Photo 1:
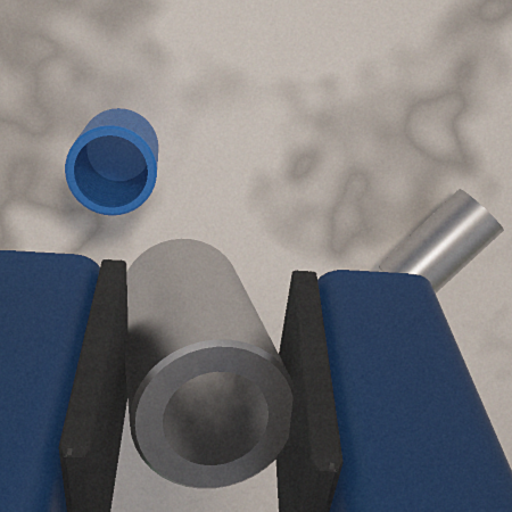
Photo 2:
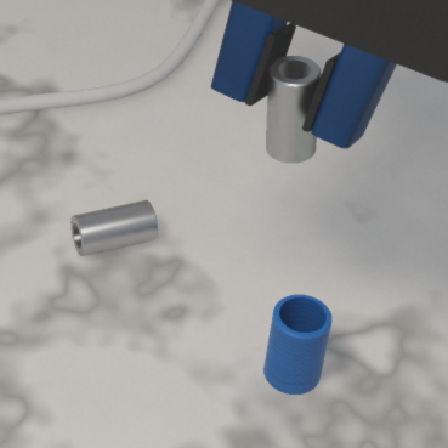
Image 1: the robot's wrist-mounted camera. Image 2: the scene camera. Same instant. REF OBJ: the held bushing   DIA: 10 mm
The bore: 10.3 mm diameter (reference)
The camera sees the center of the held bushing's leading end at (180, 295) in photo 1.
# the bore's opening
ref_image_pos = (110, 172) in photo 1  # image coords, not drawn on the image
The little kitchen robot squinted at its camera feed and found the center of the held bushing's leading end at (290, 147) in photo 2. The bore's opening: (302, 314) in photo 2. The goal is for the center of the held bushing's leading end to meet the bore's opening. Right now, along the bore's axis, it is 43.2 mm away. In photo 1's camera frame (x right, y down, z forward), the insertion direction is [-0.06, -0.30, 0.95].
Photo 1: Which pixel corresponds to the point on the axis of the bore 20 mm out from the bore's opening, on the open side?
(97, 209)
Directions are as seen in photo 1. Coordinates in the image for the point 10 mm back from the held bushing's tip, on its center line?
(196, 350)
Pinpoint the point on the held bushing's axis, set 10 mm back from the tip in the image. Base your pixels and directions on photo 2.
(292, 107)
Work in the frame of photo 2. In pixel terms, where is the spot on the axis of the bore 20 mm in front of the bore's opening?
(315, 249)
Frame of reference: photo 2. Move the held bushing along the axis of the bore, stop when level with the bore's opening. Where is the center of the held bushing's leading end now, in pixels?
(266, 296)
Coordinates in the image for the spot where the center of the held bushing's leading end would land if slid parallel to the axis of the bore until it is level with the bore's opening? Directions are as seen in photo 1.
(175, 179)
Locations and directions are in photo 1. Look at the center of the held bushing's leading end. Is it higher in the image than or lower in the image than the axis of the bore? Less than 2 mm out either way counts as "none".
none
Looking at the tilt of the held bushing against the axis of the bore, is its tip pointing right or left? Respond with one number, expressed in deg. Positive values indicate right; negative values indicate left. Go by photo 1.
-5
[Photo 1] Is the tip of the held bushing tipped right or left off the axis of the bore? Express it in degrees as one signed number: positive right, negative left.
-5
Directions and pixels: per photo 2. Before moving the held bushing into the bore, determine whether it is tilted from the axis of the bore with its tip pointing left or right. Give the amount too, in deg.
5 degrees right
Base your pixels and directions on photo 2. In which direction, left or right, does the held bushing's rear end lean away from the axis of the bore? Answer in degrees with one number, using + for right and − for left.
-5
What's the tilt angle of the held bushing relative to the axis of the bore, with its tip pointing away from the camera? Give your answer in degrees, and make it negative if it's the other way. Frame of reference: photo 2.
-2
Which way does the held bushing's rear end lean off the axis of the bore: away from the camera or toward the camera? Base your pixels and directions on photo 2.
away
